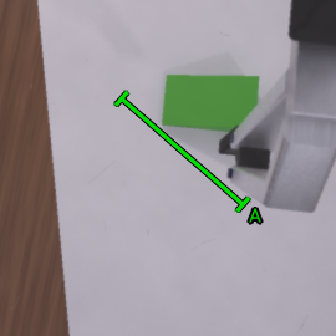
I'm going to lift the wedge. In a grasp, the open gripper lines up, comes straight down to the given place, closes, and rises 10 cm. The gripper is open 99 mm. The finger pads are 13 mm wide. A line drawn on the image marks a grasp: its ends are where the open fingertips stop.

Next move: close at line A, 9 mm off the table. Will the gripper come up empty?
Yes.
